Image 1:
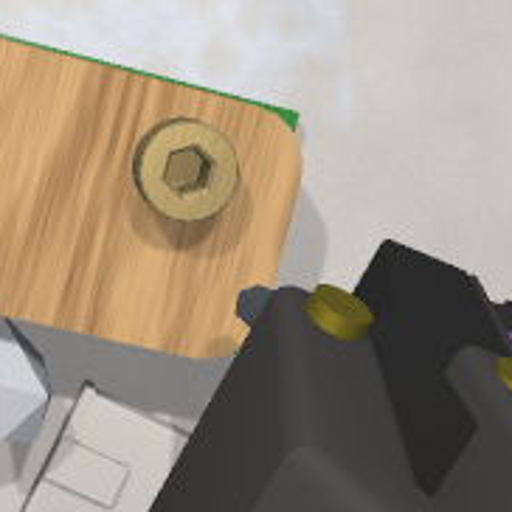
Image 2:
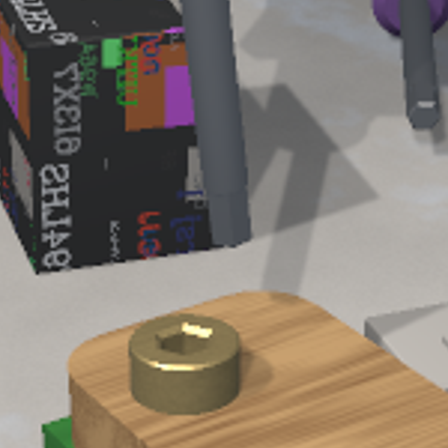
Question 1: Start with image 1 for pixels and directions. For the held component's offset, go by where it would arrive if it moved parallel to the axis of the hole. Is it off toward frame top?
No

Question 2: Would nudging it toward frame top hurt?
No

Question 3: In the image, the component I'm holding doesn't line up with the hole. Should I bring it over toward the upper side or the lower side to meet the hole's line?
upper

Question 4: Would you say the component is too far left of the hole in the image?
No
